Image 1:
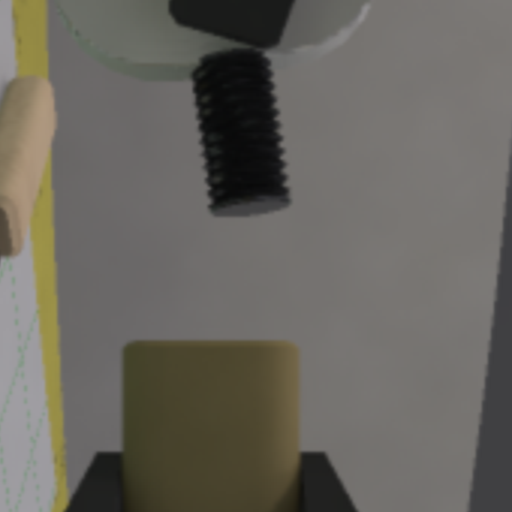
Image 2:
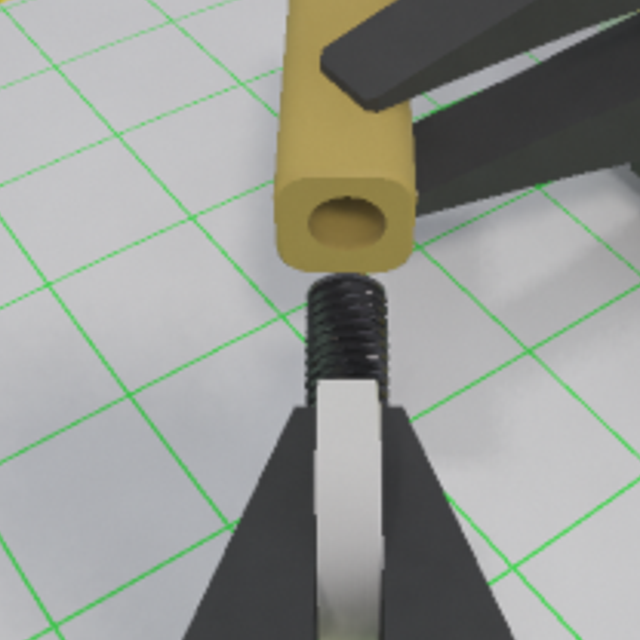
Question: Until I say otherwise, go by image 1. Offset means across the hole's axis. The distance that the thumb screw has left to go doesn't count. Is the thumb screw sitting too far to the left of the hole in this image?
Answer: No
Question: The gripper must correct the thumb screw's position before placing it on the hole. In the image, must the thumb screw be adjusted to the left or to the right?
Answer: To the left
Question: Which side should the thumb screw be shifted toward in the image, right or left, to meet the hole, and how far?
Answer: Left, 4.1 mm
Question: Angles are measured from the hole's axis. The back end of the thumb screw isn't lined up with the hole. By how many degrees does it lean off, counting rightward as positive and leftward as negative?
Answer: -7°
